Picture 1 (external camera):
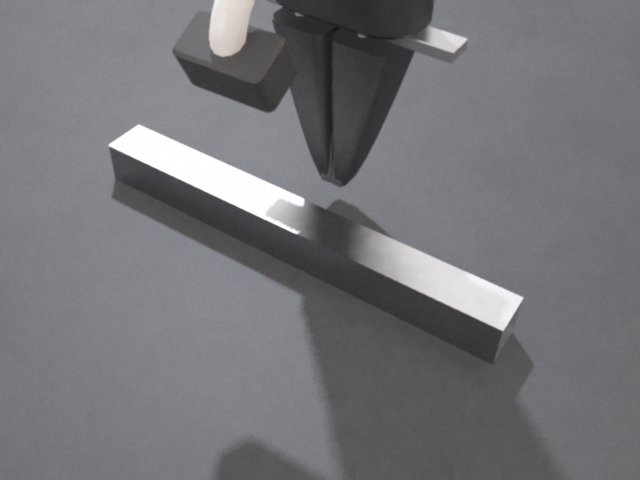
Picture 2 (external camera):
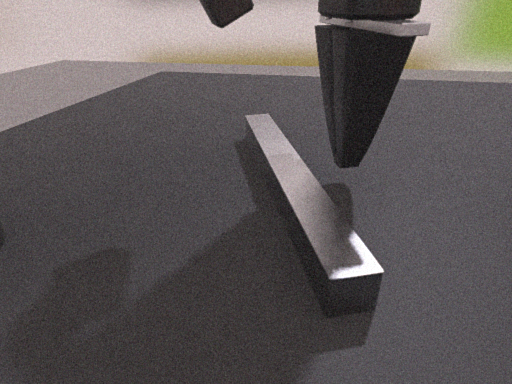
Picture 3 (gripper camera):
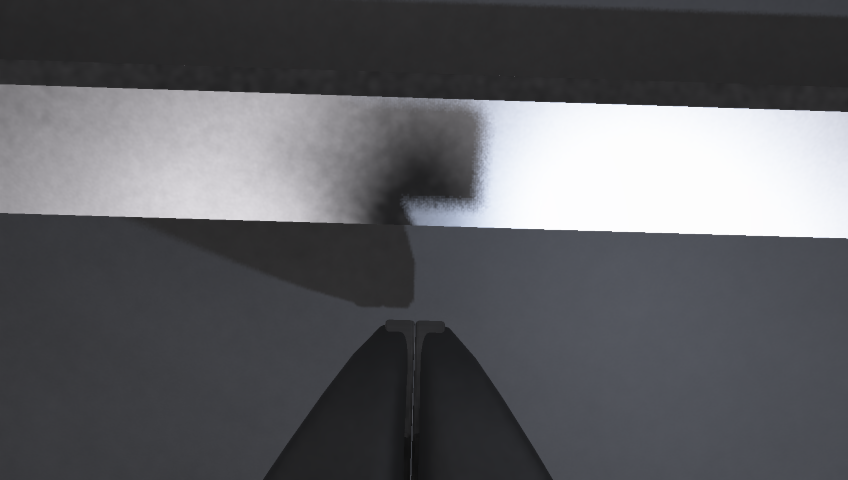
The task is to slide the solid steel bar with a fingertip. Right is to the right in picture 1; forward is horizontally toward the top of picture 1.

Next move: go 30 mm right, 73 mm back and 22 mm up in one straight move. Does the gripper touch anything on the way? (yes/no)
no
